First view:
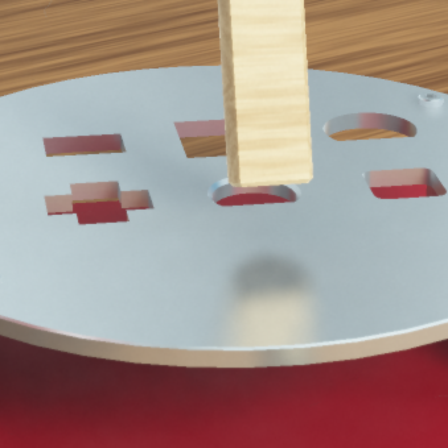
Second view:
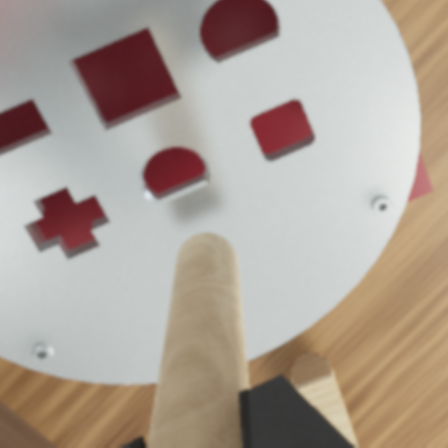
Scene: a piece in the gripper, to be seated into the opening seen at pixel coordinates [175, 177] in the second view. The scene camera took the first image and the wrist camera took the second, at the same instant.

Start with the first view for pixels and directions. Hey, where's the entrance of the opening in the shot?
[254, 192]
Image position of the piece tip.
[270, 184]
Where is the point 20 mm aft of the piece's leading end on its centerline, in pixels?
[264, 76]
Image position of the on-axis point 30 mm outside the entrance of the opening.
[254, 48]
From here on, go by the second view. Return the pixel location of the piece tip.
[207, 263]
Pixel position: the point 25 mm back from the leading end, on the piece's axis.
[205, 316]
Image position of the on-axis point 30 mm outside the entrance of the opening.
[184, 262]
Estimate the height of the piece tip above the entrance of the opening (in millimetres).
10
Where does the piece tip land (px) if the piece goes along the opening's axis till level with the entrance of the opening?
[202, 235]
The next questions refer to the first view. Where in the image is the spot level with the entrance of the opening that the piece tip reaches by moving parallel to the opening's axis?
[270, 233]
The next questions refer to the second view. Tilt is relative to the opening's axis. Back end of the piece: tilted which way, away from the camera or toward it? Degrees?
Toward the camera, 19°
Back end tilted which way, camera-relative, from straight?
Toward the camera.
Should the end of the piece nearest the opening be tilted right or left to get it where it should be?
left
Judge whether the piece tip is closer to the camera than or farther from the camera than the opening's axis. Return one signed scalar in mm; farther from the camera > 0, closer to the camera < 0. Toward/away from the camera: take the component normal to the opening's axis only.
19
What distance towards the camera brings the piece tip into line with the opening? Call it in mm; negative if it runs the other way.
19
